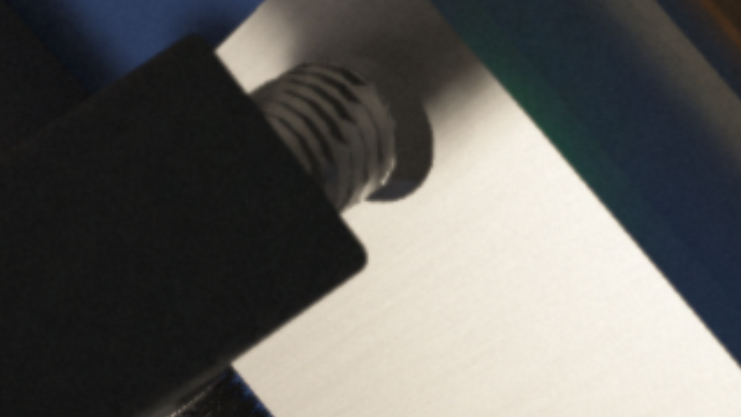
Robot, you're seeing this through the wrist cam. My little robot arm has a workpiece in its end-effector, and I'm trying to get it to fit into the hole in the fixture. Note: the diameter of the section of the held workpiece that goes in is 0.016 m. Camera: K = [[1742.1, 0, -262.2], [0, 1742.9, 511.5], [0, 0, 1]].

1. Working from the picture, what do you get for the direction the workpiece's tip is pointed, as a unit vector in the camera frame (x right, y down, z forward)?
[0.73, -0.47, 0.50]
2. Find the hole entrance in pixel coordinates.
[361, 131]
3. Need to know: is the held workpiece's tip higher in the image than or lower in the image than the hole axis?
higher
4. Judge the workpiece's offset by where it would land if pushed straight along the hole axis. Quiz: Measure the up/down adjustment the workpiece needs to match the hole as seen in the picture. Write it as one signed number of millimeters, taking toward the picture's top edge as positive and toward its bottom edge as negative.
-2 mm
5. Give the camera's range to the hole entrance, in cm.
19.6 cm
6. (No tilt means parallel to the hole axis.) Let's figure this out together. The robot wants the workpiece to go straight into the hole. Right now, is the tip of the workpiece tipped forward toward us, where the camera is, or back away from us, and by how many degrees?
Back away from us, 7.5 degrees.
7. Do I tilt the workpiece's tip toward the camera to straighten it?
Yes.
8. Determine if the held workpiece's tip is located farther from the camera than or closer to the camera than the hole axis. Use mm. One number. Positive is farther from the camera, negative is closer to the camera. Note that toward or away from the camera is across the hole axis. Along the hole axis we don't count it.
2
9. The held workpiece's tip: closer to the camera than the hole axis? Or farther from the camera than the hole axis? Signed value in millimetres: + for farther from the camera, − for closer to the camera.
2
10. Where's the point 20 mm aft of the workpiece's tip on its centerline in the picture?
[218, 203]
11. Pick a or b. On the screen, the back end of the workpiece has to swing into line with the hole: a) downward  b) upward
a
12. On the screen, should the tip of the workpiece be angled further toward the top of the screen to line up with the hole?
Yes
